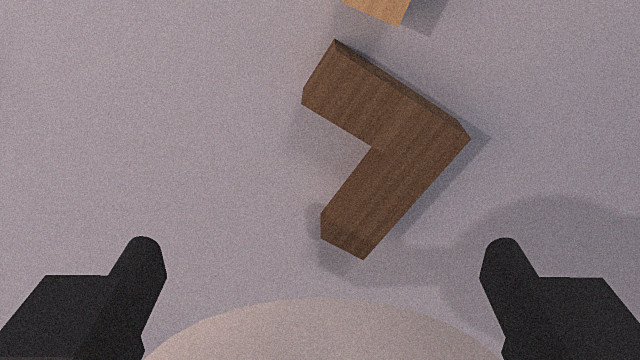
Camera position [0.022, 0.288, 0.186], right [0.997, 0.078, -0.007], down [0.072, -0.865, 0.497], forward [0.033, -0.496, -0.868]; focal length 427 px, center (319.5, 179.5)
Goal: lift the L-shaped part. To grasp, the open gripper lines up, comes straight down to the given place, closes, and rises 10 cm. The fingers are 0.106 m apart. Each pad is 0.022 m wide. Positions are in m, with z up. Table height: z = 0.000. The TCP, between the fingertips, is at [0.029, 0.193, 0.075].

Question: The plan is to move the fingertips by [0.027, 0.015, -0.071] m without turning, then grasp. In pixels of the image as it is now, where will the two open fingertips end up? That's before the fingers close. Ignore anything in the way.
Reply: [269, 137] and [497, 138]

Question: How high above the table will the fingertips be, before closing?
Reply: 0.004 m

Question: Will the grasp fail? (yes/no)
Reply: no

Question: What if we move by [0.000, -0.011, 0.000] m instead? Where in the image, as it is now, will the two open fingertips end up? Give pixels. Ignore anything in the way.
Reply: [168, 283] and [473, 284]

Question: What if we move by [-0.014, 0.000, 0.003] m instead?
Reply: [117, 262] and [440, 264]
